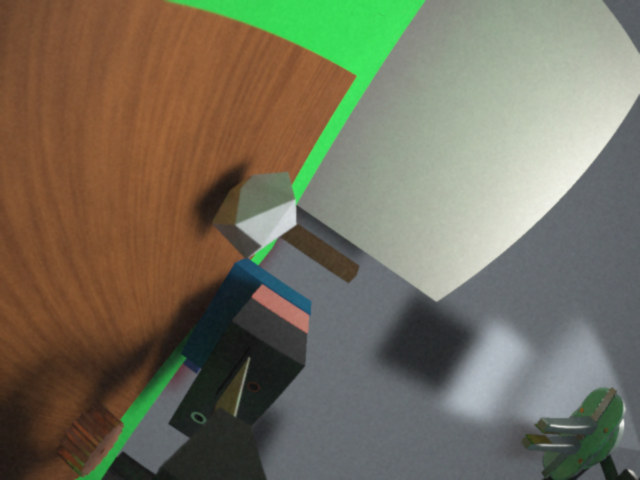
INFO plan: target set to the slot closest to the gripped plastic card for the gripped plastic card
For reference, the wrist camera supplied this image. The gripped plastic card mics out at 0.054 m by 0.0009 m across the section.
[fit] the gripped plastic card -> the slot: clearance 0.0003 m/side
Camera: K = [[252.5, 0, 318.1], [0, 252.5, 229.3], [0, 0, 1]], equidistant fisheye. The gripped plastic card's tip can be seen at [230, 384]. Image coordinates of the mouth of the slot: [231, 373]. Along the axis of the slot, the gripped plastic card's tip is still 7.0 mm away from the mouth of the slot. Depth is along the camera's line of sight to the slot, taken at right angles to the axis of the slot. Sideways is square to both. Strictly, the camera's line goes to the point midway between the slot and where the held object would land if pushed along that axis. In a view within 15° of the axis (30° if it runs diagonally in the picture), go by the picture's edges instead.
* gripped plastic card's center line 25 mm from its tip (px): [223, 404]
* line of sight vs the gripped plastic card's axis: 35 deg
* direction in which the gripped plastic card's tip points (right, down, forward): [-0.14, 0.03, 0.99]
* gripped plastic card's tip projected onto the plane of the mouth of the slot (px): [233, 378]
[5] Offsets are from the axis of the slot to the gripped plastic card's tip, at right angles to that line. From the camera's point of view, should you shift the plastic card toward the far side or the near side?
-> The near side
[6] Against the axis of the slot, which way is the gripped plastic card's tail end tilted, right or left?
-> right
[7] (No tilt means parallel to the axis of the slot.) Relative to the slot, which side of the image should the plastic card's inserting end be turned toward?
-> Right
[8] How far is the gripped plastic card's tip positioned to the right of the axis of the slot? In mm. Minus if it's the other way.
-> 3.4
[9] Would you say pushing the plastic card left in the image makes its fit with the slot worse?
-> No
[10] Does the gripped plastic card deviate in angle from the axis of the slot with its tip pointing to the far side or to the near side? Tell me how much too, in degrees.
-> far side, 6 deg
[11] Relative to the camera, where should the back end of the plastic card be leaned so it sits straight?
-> Away from the camera
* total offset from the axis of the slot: 5.1 mm
